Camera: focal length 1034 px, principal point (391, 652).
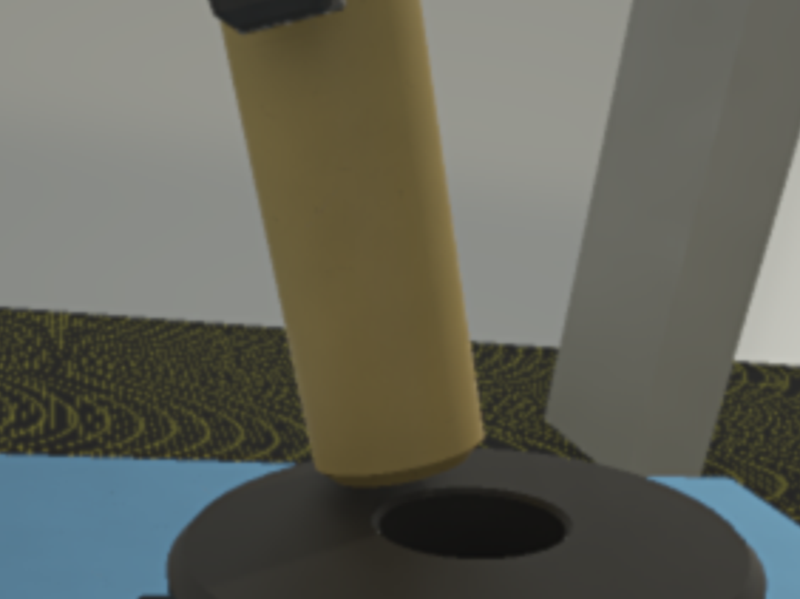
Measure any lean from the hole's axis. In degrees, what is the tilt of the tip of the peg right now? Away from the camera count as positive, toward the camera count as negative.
-3°

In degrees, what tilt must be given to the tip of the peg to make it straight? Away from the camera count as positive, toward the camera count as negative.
+3°

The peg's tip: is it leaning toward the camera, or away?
toward

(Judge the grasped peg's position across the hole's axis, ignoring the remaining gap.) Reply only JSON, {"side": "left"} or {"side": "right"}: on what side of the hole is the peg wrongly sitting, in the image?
{"side": "left"}

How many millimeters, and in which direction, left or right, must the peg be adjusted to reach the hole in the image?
8.6 mm, right

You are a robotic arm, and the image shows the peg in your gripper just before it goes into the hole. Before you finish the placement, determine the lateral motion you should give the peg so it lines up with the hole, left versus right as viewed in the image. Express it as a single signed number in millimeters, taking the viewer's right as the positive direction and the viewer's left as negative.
+8.6 mm

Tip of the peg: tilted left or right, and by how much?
Right by 11°

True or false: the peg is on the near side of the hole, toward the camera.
False
